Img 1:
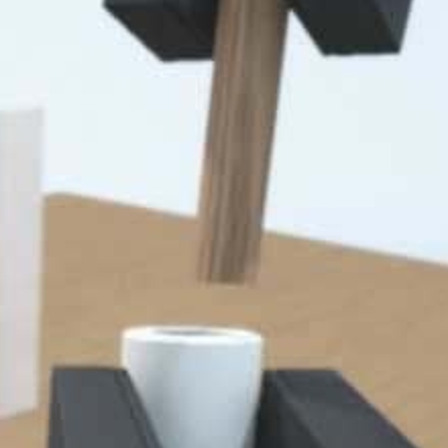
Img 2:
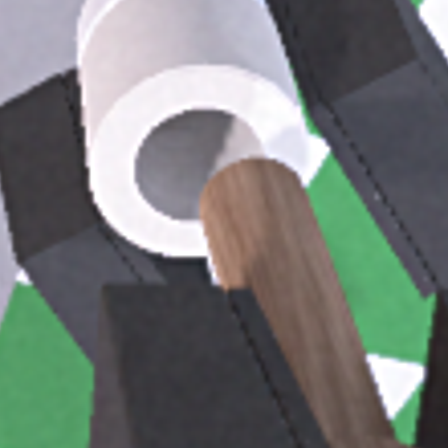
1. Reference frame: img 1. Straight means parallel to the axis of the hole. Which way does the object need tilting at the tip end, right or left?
Right
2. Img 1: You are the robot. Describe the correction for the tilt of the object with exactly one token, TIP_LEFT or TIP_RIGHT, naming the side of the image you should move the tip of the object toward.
TIP_RIGHT
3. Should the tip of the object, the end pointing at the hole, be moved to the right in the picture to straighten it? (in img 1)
Yes
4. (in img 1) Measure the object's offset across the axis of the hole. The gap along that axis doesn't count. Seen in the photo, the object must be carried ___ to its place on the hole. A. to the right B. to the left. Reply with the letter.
B
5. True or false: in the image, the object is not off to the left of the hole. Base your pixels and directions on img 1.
True
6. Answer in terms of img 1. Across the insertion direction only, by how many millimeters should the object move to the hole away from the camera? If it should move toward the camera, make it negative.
+0.8 mm
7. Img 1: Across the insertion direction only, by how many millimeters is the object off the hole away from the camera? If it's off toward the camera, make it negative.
-0.8 mm
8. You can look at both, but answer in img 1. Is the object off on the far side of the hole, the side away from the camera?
No
